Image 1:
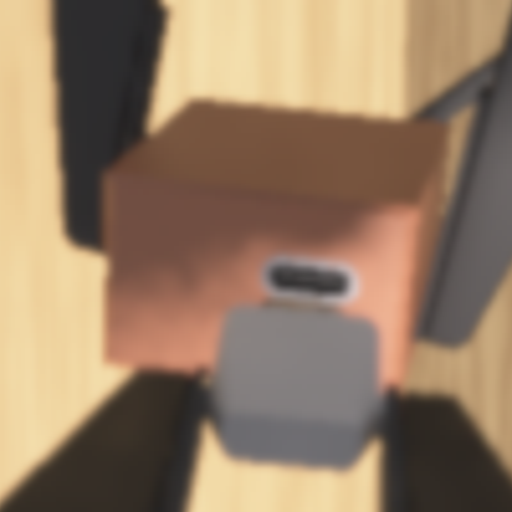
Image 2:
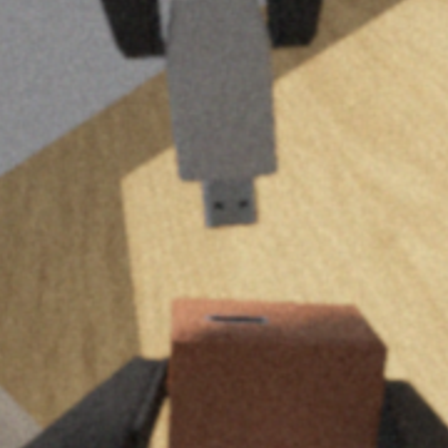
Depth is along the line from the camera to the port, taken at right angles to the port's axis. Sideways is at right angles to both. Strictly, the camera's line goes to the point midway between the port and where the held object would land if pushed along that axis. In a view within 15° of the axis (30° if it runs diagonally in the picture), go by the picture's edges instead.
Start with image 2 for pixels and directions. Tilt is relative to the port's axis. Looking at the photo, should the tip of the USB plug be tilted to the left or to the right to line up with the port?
To the left.
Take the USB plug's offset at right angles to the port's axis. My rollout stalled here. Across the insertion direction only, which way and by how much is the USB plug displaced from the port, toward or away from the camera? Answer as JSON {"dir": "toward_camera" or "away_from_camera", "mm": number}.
{"dir": "toward_camera", "mm": 2}
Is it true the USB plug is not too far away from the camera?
Yes
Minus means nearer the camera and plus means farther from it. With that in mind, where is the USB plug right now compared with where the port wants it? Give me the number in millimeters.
-2 mm
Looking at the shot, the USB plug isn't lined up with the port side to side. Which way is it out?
Left
